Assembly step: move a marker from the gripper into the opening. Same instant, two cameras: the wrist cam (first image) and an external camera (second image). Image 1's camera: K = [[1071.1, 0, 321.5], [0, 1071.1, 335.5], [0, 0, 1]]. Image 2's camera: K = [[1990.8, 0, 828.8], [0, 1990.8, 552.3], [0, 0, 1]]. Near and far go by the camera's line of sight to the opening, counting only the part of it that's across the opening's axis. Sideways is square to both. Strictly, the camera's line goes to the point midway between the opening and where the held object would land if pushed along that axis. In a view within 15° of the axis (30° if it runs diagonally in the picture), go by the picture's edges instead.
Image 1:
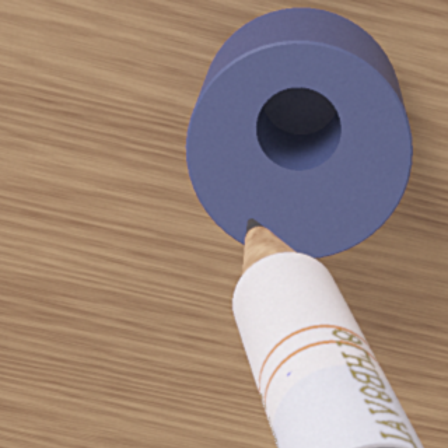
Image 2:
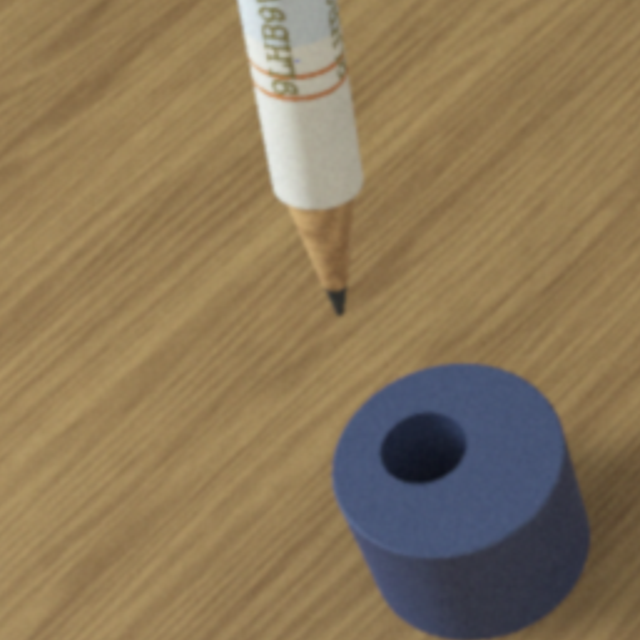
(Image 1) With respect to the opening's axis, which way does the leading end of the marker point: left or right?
Left
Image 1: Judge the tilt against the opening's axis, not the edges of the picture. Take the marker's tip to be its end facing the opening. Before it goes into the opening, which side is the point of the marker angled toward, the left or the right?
It's angled toward the left.
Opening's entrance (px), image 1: (298, 129)
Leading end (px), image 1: (251, 222)
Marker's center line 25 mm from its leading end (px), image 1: (272, 271)
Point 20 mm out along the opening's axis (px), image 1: (297, 153)
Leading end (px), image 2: (340, 313)
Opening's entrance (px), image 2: (423, 448)
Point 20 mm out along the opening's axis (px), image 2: (406, 403)
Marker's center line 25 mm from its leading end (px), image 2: (326, 228)
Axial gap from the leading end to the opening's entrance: 0.0673 m
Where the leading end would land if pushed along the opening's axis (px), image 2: (406, 473)
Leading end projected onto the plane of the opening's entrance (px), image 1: (265, 129)
